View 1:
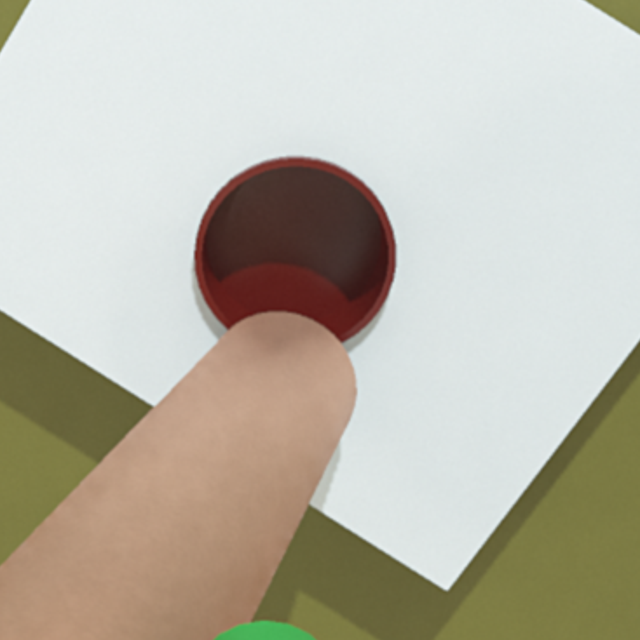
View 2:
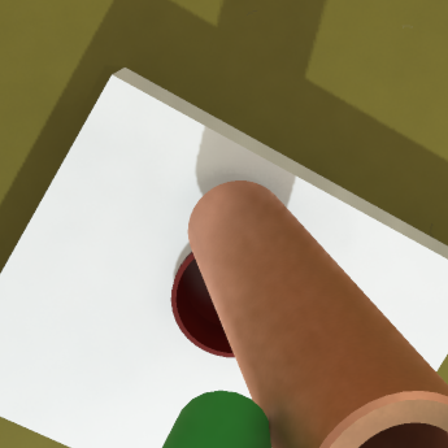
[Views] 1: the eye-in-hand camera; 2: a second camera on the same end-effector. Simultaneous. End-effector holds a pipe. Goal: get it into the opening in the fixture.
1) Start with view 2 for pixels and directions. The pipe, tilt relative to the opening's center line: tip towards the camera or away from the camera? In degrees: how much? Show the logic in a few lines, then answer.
Tip at (238, 228)
50 mm back along its center line: (278, 292)
If it were straight, that would be at (227, 298)
The difference has a component of 9.4 px towards the camera
At about 4.81 px/mm, that's 9.4 / 4.81 = 2.0 mm
Its tail end leans asin(2.0 / 50) = 2° that way, so its tip points away from the camera
=> Away, 2°
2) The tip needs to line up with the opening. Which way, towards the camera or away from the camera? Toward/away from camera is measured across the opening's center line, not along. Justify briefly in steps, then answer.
Tip at (238, 228), opening at (236, 298)
Gap along the axis ≈ 5.3 mm
Pushed straight in, it lands at (239, 223)
Its miss has a component of 75.4 px towards the camera
Scale that way ≈ 3.69 px/mm
Offset = 75.4 / 3.69 = 20.4 mm
=> Away
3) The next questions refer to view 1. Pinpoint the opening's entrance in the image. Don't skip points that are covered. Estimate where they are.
(294, 257)
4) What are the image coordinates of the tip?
(280, 385)
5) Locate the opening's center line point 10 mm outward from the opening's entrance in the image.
(295, 270)
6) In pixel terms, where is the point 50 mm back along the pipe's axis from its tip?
(205, 491)
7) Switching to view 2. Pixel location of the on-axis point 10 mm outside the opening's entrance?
(234, 312)
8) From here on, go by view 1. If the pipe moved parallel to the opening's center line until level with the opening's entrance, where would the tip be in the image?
(280, 376)
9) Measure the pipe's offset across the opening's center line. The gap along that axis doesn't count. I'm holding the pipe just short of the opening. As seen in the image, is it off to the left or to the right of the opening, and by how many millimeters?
To the left, 1.6 mm
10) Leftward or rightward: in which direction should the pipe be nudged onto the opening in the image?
Rightward
